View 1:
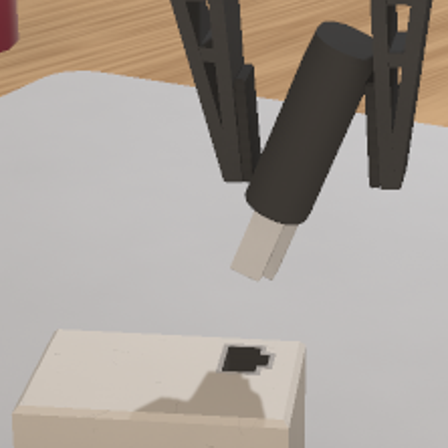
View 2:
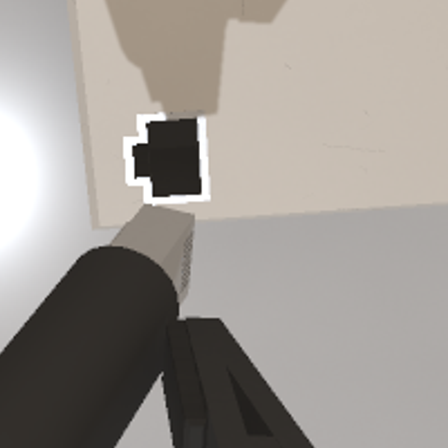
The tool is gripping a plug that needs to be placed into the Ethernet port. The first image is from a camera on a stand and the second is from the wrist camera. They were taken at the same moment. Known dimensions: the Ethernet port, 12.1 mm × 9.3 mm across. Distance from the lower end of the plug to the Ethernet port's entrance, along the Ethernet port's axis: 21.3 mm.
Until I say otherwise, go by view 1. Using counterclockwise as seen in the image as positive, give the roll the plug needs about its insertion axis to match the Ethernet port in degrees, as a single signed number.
8

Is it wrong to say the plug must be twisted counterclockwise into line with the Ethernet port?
No

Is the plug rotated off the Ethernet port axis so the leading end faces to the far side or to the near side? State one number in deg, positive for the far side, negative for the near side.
6

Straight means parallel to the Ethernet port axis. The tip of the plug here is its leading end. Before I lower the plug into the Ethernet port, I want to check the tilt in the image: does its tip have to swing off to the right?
Yes

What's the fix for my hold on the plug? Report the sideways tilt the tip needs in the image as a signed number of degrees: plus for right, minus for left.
21°

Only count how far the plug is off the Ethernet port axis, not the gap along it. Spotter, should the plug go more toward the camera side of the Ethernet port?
Yes

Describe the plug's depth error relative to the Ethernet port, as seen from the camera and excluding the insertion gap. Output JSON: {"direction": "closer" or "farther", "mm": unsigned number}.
{"direction": "farther", "mm": 1.1}
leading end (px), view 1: [250, 265]
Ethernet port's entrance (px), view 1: [241, 359]
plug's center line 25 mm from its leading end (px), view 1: [295, 163]
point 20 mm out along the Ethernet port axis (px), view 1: [241, 272]
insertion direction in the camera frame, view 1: [-0.01, 0.91, 0.42]
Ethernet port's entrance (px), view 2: [174, 158]
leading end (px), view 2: [167, 247]
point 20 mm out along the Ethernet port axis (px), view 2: [180, 232]
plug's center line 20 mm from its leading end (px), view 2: [108, 330]
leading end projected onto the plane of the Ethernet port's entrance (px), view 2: [162, 167]
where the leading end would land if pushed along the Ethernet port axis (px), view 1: [250, 357]

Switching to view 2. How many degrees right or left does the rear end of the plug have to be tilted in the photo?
21° right.

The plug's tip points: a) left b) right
b

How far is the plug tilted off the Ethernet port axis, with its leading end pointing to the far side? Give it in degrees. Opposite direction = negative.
3

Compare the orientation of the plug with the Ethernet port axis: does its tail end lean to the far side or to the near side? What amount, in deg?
near side, 3°
